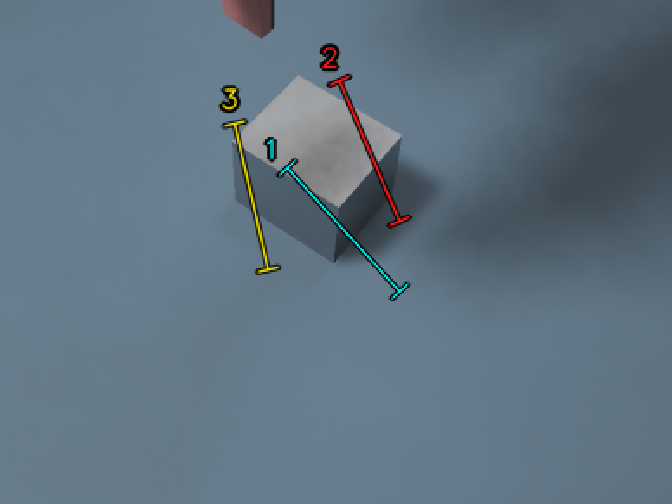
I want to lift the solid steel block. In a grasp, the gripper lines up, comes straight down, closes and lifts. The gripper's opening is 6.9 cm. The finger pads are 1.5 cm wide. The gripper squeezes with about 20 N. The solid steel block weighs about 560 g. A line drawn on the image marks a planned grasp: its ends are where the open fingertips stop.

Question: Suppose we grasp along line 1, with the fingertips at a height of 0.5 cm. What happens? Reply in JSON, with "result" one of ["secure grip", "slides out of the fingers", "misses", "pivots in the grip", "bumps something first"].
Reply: {"result": "bumps something first"}
